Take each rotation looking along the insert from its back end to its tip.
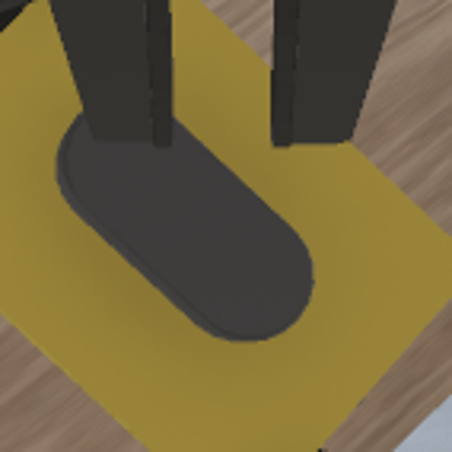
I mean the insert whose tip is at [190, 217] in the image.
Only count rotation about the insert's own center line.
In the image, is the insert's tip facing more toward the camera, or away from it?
Toward

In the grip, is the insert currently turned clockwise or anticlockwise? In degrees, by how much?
24 degrees clockwise
